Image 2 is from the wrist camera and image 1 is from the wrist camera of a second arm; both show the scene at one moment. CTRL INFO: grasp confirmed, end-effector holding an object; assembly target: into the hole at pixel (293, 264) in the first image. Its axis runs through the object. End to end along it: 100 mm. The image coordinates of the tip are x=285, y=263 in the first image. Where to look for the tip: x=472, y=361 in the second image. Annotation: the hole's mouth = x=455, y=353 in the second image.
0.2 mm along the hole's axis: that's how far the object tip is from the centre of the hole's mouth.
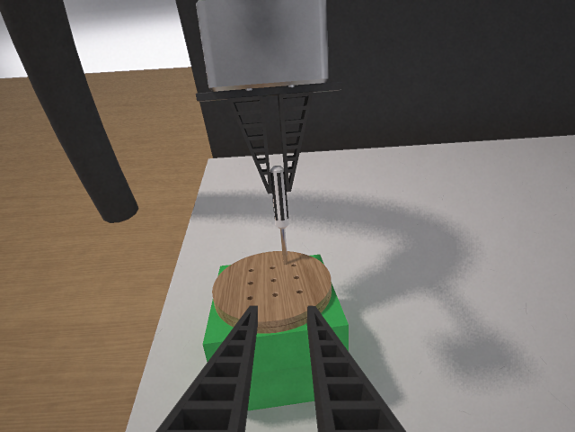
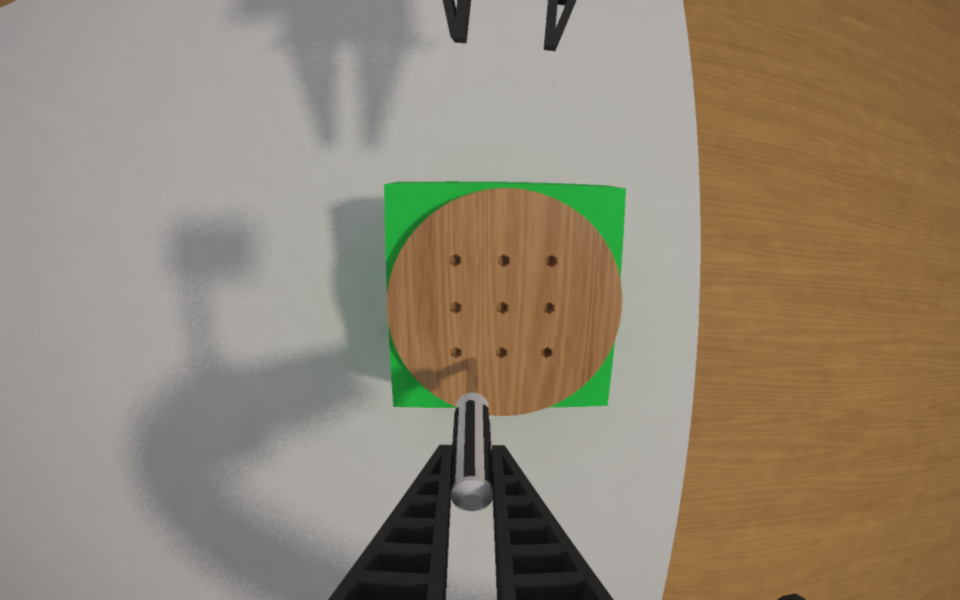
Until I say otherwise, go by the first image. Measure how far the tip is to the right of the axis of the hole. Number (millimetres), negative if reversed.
-8

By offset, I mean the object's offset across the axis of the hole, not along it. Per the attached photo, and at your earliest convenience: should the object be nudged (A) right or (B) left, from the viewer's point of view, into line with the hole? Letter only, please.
A

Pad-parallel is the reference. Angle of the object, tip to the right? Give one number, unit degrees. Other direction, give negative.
0.0

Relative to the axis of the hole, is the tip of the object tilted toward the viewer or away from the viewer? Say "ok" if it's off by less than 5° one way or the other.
ok

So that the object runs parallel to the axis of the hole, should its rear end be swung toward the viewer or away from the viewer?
Toward

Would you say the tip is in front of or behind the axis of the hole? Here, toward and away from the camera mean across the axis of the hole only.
Behind
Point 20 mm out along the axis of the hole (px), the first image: x=292, y=247
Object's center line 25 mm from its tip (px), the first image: x=283, y=241
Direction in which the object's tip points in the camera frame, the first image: [0.08, 0.94, 0.34]
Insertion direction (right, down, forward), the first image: [0.08, 0.92, 0.37]
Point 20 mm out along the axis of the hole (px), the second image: x=454, y=370
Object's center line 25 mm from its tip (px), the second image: x=472, y=386
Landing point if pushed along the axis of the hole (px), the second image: x=472, y=361
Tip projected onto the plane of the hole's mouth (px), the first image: x=285, y=263
